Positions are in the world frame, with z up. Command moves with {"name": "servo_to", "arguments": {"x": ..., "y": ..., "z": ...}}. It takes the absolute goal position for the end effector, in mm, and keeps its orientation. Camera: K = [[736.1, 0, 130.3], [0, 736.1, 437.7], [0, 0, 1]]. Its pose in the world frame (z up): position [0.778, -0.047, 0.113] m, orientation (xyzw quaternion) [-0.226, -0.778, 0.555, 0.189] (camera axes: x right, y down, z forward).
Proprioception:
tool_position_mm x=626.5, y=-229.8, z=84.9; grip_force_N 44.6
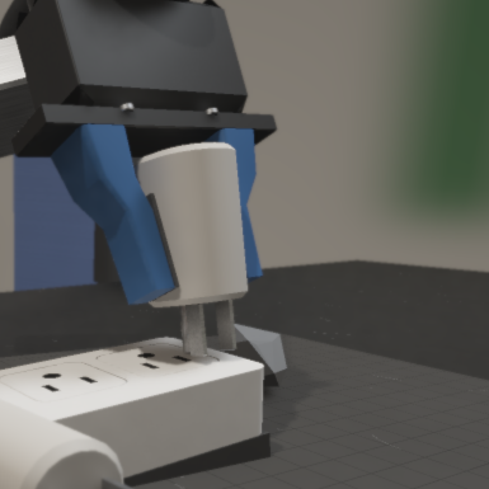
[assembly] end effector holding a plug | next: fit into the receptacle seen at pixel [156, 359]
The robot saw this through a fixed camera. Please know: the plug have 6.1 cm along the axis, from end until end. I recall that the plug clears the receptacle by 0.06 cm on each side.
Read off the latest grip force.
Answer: 44.6 N
